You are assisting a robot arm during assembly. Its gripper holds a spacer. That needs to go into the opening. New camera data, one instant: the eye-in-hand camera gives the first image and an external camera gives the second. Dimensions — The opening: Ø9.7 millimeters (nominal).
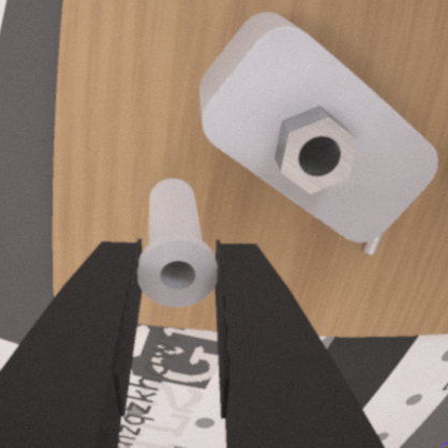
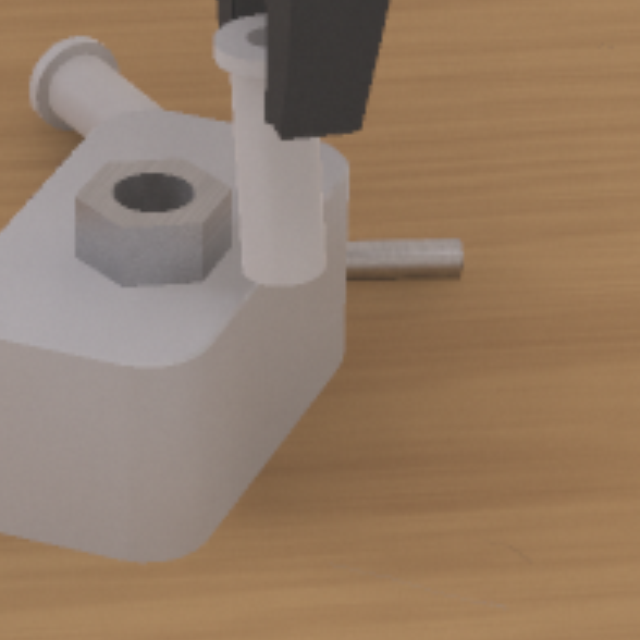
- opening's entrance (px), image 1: (319, 156)
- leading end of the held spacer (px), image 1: (172, 199)
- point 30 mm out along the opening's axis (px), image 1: (363, 229)
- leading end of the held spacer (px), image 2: (284, 267)
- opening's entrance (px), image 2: (153, 192)
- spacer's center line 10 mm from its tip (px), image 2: (279, 185)
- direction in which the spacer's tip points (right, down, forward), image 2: [0.07, 0.85, 0.52]
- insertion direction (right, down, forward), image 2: [-0.01, 0.83, 0.56]
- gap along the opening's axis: 6.4 mm
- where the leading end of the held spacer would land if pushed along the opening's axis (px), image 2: (283, 317)
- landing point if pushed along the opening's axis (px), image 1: (173, 185)

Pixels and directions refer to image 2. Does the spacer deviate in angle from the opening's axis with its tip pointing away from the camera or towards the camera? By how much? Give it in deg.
2° towards

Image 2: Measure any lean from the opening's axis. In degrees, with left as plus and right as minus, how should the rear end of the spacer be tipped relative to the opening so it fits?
-4°

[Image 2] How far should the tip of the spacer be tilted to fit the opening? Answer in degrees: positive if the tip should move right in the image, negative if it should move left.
-4°

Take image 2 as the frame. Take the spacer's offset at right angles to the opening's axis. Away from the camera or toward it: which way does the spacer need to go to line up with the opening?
away

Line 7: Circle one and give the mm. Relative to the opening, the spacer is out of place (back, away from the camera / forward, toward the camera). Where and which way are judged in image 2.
Forward, toward the camera, 29.0 mm

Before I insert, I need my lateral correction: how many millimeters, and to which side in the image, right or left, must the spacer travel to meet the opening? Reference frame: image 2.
15.0 mm, left

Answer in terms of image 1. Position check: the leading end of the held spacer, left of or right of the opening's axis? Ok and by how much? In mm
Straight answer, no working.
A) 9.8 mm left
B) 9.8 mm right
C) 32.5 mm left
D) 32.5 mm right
C

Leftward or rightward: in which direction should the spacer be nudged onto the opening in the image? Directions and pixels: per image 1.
Rightward
